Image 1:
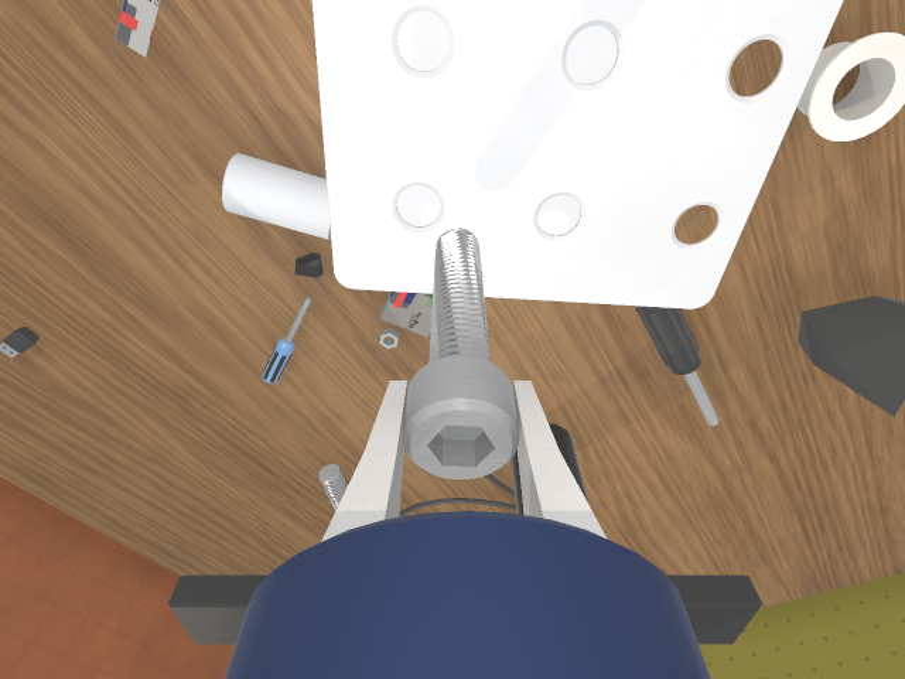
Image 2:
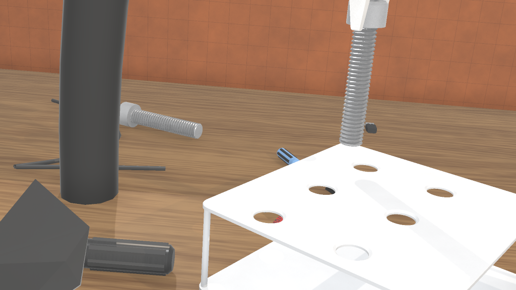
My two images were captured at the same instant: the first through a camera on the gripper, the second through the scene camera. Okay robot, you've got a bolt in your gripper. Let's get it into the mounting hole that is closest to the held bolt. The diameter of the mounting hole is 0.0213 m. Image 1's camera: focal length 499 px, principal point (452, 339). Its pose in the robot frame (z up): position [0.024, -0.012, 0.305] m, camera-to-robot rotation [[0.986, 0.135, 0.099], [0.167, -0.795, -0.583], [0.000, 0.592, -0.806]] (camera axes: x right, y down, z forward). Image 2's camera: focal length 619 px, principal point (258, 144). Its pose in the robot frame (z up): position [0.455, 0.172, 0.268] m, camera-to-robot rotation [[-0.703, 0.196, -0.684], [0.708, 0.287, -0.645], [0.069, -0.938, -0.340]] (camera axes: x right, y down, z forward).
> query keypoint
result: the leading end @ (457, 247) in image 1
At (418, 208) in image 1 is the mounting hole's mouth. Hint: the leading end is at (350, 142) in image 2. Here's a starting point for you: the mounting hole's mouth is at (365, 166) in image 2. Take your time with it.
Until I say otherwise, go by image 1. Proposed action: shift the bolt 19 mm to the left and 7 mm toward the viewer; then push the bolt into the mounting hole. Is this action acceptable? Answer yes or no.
Yes. It's already straight, so go ahead.
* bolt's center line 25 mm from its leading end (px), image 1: (458, 273)
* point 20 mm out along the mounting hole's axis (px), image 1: (415, 225)
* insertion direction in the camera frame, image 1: [0.00, -0.59, 0.81]
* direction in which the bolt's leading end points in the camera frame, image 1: [0.00, -0.59, 0.81]
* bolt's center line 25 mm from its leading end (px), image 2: (354, 114)
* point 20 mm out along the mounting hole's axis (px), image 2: (368, 144)
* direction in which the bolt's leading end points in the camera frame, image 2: [-0.07, 0.94, 0.34]
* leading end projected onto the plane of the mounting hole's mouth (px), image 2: (347, 169)
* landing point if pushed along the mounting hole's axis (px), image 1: (457, 225)

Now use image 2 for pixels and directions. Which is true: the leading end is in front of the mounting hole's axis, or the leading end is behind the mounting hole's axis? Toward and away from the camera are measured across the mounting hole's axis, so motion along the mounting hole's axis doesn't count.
in front

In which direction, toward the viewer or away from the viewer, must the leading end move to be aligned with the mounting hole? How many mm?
14 mm away

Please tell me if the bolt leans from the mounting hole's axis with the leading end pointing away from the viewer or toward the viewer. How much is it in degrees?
0 degrees
